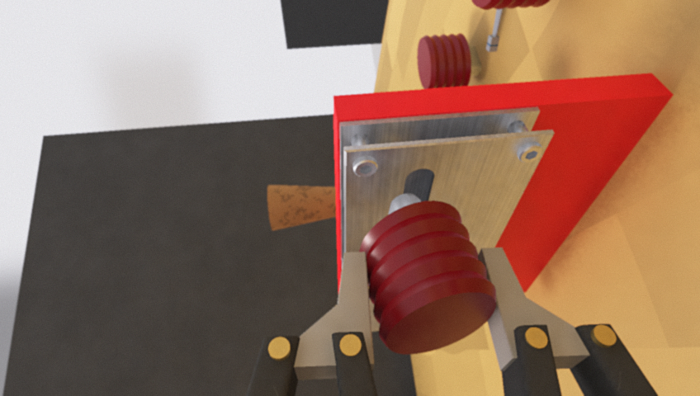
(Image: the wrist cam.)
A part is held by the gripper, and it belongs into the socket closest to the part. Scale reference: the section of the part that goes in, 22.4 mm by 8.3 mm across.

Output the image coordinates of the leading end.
(399, 216)
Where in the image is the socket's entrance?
(416, 194)
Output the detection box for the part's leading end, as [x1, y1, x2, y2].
[384, 193, 416, 236]
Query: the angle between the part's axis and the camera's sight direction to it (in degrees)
56.2
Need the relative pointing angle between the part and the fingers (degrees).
9.7
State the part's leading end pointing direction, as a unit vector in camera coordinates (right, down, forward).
[-0.21, -0.76, 0.62]
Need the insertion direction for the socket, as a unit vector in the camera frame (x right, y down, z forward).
[-0.13, -0.77, 0.63]
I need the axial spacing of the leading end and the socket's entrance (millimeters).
7.5
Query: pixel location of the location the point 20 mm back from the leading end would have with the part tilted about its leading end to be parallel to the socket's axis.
(415, 277)
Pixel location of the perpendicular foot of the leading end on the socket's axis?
(422, 214)
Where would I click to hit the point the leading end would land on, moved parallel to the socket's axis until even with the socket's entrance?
(394, 196)
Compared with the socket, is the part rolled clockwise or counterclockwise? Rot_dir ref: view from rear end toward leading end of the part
clockwise
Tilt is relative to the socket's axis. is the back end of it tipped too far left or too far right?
right
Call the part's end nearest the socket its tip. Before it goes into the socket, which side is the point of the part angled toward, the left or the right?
It's angled toward the left.
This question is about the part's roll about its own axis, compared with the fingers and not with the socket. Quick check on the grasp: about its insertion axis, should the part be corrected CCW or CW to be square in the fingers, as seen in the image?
CCW
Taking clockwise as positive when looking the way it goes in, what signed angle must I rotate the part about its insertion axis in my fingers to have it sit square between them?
-4.5°
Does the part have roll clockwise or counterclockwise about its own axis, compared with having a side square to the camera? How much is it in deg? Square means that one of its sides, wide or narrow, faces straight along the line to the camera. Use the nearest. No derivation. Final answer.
21.9 deg clockwise
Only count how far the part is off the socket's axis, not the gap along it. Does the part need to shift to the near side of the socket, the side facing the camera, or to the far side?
far
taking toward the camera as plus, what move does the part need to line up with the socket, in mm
-2.0 mm
